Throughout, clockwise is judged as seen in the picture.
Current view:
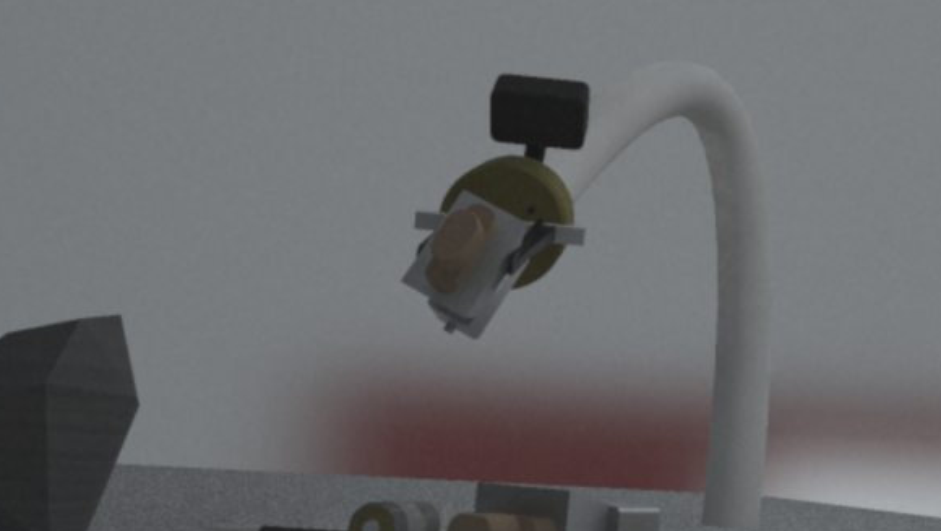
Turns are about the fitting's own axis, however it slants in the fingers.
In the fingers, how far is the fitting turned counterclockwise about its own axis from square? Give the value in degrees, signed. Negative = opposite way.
-24
